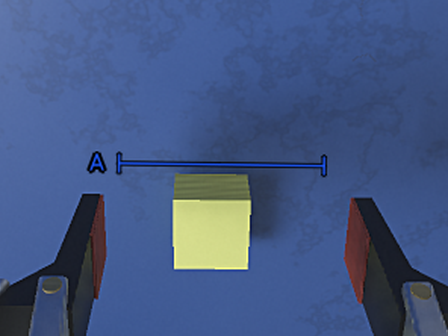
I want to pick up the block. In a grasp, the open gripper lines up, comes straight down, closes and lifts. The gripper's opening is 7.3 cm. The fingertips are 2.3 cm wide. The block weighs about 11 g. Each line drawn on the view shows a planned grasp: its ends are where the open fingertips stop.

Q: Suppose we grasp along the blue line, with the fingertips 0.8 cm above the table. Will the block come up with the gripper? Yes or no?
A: No
